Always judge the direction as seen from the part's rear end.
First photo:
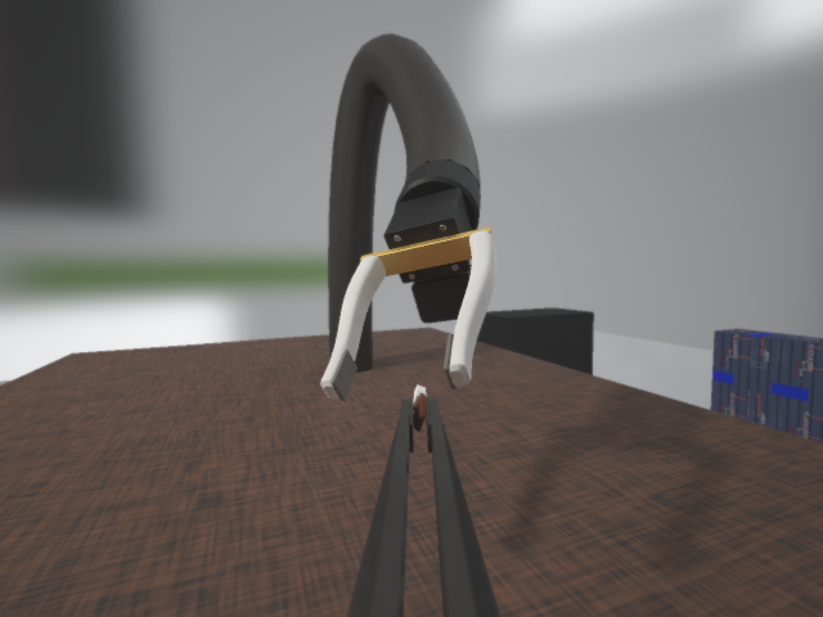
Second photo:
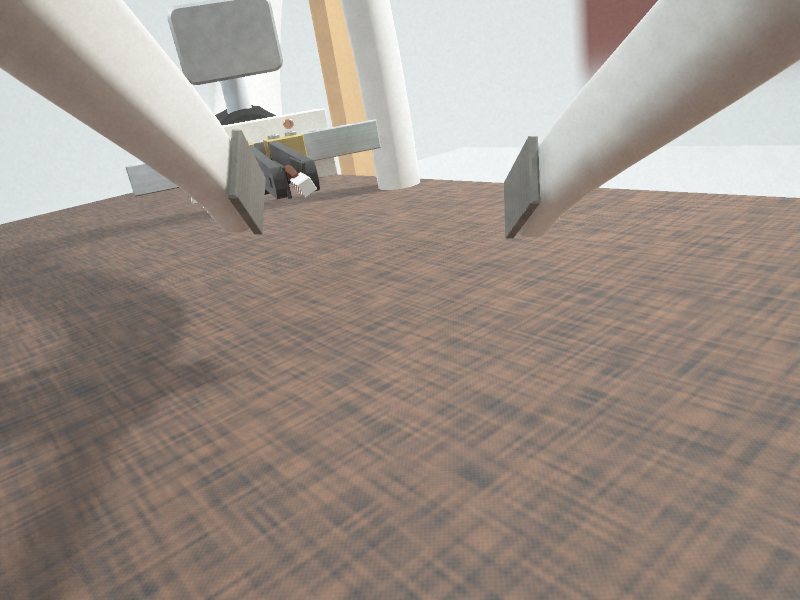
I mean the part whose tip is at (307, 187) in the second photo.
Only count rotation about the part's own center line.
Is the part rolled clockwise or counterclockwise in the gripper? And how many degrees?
Clockwise, 22 degrees
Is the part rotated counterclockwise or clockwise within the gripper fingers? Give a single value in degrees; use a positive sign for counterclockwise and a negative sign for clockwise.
-22
